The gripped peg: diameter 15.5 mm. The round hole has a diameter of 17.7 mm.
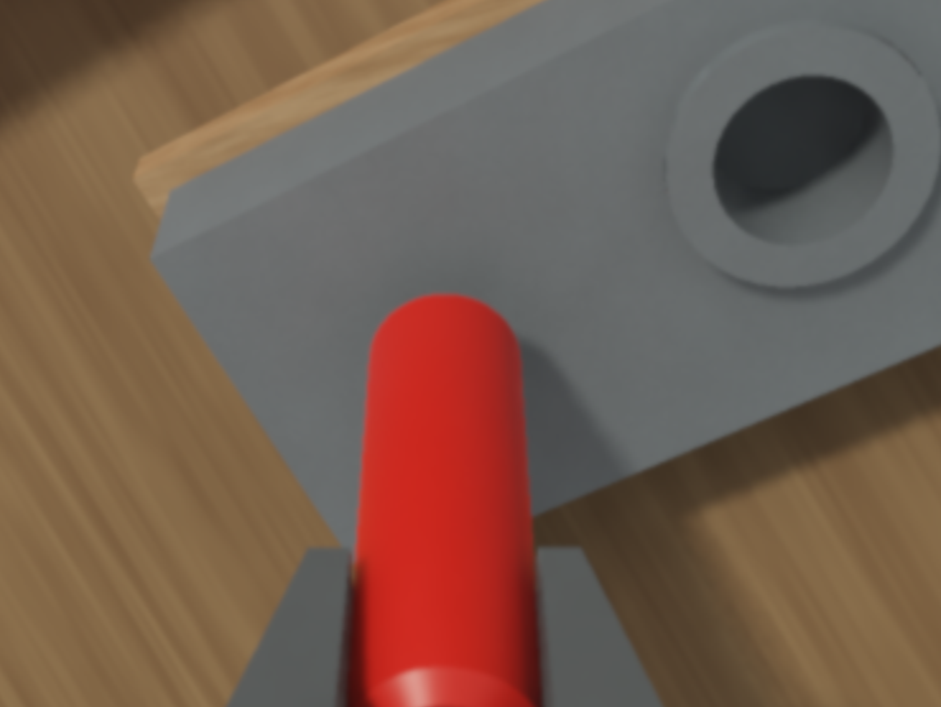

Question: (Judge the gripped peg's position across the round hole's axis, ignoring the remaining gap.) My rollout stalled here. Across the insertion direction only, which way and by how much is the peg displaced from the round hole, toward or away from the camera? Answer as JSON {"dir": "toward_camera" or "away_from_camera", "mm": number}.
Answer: {"dir": "away_from_camera", "mm": 11.5}
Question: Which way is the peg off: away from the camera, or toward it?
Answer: away
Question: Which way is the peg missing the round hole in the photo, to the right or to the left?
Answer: It's missing it to the left.
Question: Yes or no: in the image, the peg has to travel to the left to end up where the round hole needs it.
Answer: No
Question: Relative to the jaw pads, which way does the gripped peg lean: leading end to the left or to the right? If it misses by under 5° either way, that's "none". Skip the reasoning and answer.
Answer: none
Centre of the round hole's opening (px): [802, 163]
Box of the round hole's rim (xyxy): [712, 75, 893, 245]
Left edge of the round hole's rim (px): [713, 181]
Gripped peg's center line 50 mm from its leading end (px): [444, 656]
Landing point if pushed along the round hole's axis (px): [445, 340]
